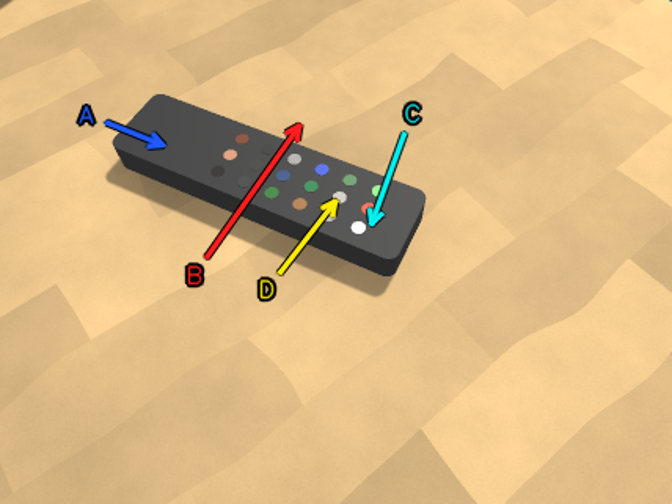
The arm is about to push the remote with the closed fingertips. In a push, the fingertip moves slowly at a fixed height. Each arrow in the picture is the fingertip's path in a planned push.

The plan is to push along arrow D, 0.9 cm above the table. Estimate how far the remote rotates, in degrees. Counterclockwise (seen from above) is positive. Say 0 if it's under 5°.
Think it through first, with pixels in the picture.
The push goes from [280, 272] to [335, 201].
In the picture, it goes mostly up.
The center of mass is at [265, 178].
The push's line passes right of the center of mass.
Pushing up, right of the center of mass, turns it counterclockwise.
Answer: 23
